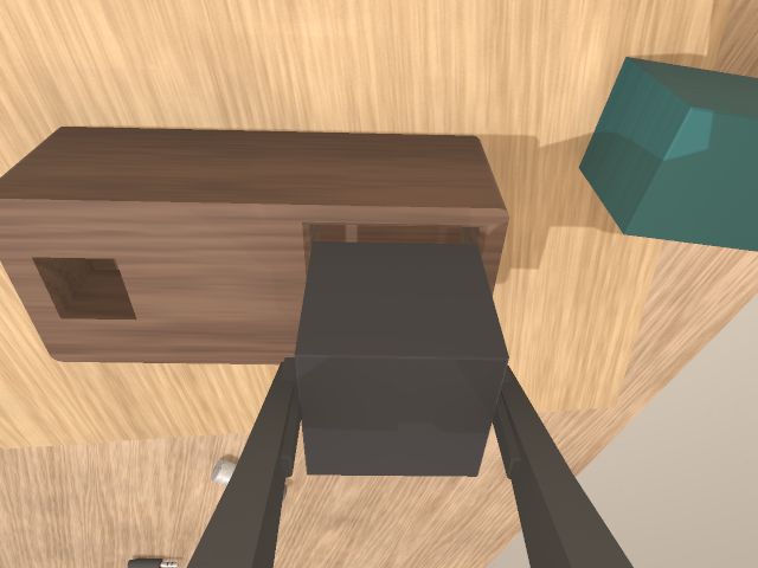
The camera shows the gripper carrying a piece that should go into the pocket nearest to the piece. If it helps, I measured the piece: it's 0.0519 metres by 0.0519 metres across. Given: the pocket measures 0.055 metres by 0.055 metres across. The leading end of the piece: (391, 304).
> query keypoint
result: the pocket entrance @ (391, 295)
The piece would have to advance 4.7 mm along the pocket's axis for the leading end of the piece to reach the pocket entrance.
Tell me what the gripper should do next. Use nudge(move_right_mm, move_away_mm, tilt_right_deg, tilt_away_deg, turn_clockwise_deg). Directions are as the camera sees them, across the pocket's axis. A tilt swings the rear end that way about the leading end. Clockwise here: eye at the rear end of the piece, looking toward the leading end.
nudge(0.0, -0.3, 0, 0, 0)
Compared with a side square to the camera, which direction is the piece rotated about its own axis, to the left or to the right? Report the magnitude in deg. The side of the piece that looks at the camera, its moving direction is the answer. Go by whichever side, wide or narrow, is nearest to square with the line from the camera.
Right, 4 degrees
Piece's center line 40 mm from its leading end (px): (395, 395)
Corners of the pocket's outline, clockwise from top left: (308, 227), (480, 230), (459, 350), (316, 348)
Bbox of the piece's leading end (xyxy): [312, 240, 477, 357]
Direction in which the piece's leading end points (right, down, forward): [-0.01, -0.62, 0.78]
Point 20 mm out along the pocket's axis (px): (393, 334)
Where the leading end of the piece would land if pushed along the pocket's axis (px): (391, 295)
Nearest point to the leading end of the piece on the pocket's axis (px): (391, 303)
